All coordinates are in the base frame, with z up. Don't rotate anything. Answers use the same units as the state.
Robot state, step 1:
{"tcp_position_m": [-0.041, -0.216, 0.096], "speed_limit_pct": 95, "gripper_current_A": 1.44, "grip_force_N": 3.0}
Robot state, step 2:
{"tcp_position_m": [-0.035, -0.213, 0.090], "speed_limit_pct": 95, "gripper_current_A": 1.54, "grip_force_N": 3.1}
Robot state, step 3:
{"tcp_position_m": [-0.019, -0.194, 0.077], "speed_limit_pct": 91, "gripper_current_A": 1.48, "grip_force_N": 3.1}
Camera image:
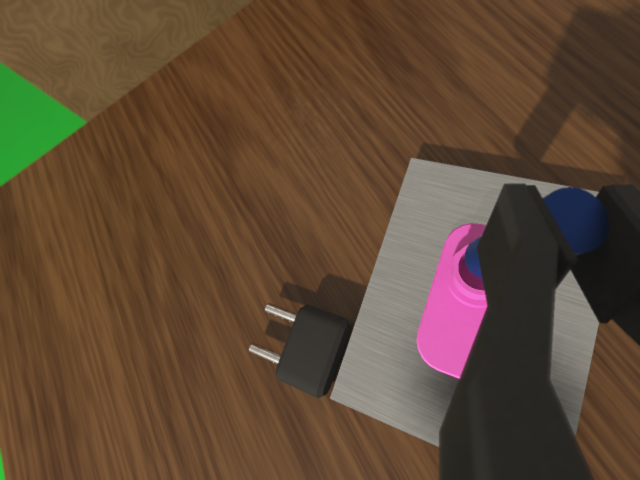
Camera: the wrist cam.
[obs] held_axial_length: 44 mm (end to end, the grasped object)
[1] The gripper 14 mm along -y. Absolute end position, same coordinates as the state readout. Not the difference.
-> [-0.019, -0.208, 0.077]
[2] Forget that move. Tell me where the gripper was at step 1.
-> [-0.041, -0.216, 0.096]
